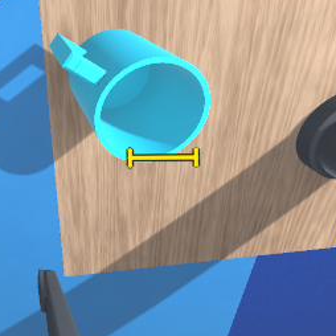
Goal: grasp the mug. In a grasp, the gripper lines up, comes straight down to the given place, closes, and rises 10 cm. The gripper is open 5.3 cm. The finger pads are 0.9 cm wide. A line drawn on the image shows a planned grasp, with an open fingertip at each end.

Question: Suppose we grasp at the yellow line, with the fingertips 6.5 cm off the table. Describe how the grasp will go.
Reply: The fingers miss it, and close on air.
